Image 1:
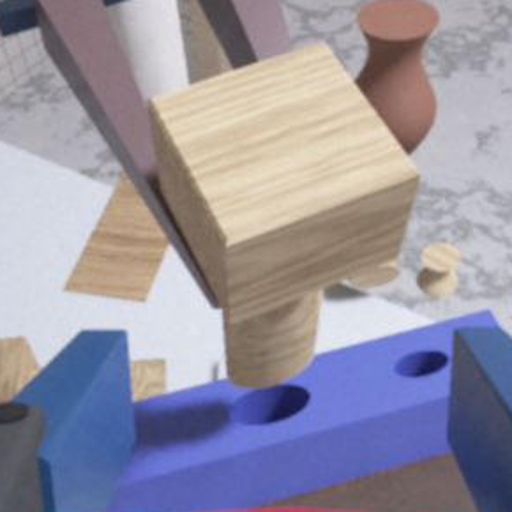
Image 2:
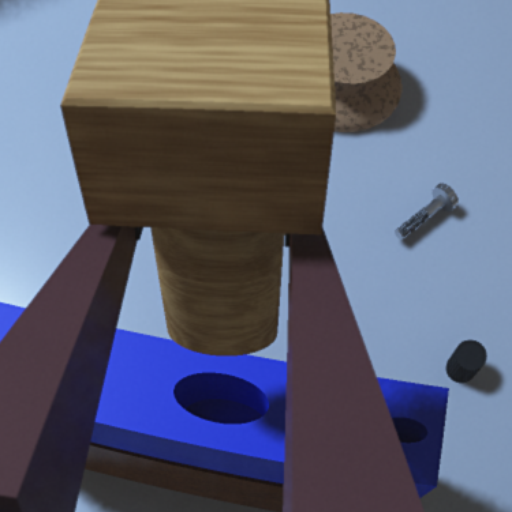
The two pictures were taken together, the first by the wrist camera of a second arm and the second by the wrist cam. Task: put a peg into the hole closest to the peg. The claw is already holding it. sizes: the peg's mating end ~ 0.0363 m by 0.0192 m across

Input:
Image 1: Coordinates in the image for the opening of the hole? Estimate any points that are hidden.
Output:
(269, 404)
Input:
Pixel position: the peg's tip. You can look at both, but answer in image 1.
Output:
(271, 361)
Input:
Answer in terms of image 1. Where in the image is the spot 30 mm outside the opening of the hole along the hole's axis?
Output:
(266, 362)
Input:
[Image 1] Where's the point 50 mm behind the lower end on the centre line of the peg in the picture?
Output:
(273, 290)
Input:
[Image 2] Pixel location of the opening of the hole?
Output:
(220, 398)
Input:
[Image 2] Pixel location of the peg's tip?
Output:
(222, 330)
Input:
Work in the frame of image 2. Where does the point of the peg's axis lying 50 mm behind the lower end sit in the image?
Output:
(217, 237)
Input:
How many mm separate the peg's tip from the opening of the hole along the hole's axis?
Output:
44.8 mm
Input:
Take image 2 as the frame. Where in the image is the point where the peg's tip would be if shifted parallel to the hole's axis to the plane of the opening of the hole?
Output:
(228, 371)
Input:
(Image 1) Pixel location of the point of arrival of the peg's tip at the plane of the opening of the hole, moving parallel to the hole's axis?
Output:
(275, 425)
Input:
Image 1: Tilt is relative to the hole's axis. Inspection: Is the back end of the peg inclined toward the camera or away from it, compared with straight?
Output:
The back end is inclined 10° toward the camera.
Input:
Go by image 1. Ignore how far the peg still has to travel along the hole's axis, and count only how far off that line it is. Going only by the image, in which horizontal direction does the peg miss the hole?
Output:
Rightward
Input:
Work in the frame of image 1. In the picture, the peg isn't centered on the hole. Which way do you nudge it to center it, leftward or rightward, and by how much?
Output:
Leftward, 1.9 mm
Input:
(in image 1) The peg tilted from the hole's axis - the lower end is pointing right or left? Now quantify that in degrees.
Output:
Left, 3°
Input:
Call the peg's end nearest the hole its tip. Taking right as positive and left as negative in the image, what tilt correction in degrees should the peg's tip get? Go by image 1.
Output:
3°
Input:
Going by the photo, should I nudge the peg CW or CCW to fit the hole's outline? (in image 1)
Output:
Nudge it 9° CW.
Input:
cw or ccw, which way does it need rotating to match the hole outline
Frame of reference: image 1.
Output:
cw
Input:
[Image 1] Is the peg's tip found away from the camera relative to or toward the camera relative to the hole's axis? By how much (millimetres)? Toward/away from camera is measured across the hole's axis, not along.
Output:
Toward, 10.8 mm
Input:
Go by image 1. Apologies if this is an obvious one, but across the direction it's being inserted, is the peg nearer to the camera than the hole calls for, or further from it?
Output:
nearer
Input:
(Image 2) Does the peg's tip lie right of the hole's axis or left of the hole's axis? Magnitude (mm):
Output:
Right, 4.5 mm
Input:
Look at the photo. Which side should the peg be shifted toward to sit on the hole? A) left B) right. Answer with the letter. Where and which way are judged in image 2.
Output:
A
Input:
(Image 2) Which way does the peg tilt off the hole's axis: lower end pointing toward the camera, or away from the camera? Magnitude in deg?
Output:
Toward, 10°
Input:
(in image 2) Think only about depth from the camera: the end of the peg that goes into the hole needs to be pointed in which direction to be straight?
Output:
Away from the camera
